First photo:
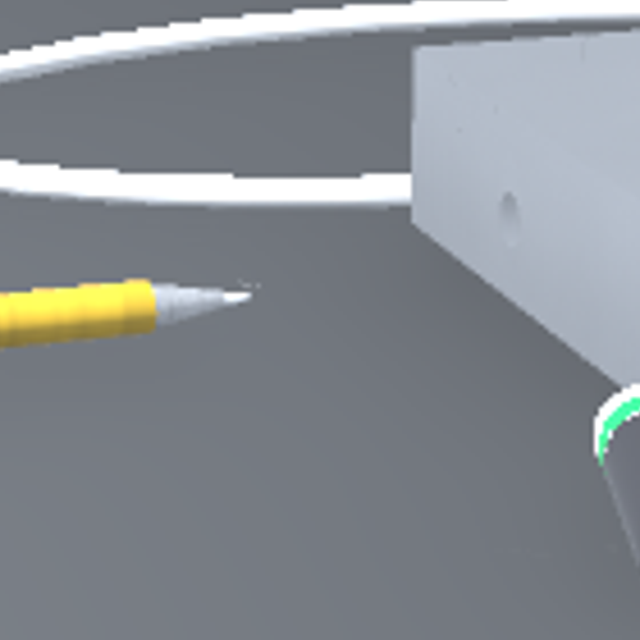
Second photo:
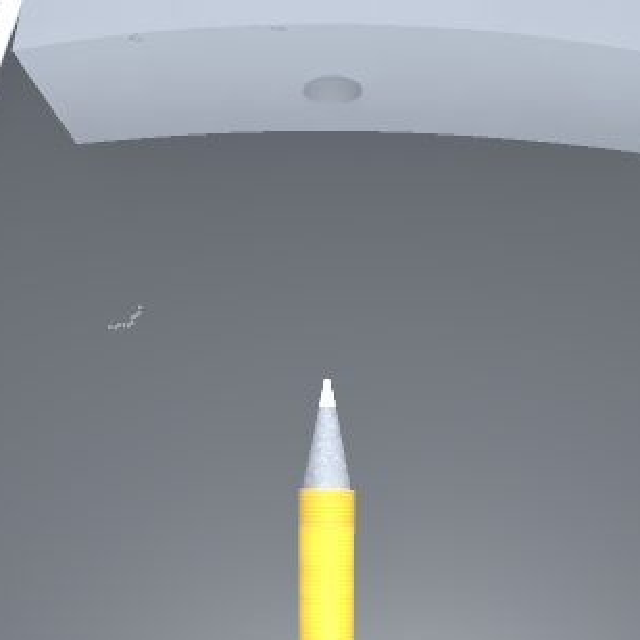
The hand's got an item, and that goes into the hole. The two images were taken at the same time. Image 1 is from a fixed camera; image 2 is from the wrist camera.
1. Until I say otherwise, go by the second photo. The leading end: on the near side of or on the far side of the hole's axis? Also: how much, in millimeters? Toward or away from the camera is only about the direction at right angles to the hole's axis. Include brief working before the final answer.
The second photo: leading end at [327, 380], hole at [332, 91]
The first photo: leading end at [247, 296], hole at [510, 220]
Let g be the gap along the axis, d the offset away from the second photo's camera, and s the offset to the right in the second photo
s ≈ -0.7 mm
In the second photo it looks 39.7 mm out along the axis: 0.85 g + 0.53 d = 39.7
In the first photo it looks 7.7 mm across the axis (down is positive): 0.95 d + 0.31 s = 7.7
Solving: g = 41.5 mm, d = 8.3 mm
Answer: far side, 8.3 mm

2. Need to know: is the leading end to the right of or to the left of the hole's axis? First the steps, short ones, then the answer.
Leading end at [327, 380], hole at [332, 91]
Gap along the axis ≈ 41.7 mm
Pushed straight in, it lands at [327, 118]
Its miss has a component of 5.0 px left
Scale that way ≈ 6.74 px/mm
Offset = 5.0 / 6.74 = 0.7 mm
Answer: left

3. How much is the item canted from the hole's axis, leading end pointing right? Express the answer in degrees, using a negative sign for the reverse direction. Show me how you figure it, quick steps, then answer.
Leading end at [327, 380]
30 mm back along its center line: [326, 594]
If it were straight, that would be at [326, 594]
The difference has a component of 0.0 px left
At about 7.16 px/mm, that's 0.0 / 7.16 = 0.0 mm
Its rear end leans asin(0.0 / 30) = 0° that way
Answer: 0

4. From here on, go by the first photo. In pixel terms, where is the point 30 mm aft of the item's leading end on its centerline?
[52, 316]

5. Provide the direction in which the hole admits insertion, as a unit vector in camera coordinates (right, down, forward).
[0.91, -0.07, 0.40]

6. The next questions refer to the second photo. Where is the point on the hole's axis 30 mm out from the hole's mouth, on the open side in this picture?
[332, 283]

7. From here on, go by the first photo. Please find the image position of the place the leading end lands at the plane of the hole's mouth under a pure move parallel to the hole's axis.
[507, 270]

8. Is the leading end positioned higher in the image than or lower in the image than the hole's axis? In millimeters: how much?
lower, 7.6 mm

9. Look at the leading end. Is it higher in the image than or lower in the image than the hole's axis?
lower
